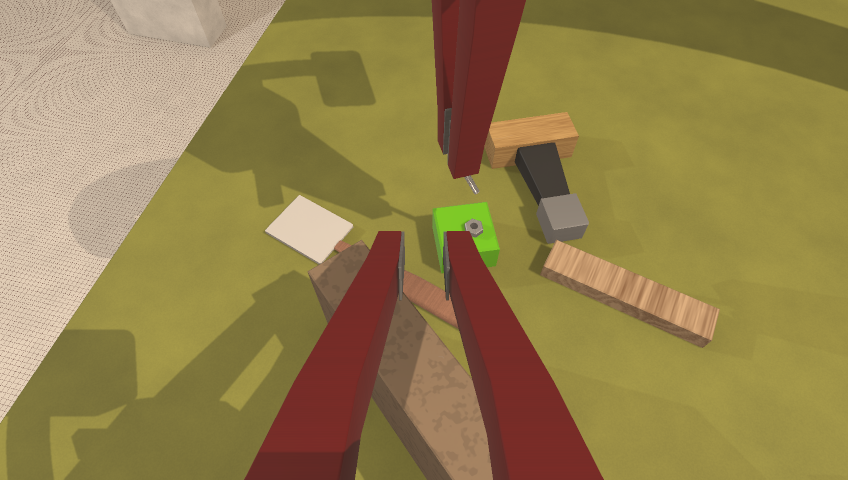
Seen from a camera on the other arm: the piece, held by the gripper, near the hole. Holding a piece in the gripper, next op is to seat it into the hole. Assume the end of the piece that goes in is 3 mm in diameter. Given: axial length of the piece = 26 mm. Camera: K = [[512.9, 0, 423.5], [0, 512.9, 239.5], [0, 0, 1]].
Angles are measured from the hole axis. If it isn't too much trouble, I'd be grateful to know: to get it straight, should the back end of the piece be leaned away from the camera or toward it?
Toward
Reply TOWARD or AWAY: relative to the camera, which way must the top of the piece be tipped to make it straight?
TOWARD
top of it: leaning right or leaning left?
left
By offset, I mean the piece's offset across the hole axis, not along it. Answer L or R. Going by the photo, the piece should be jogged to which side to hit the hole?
R
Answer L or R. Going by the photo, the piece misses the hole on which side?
L
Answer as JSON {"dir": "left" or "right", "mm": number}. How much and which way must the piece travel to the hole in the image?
{"dir": "right", "mm": 1}
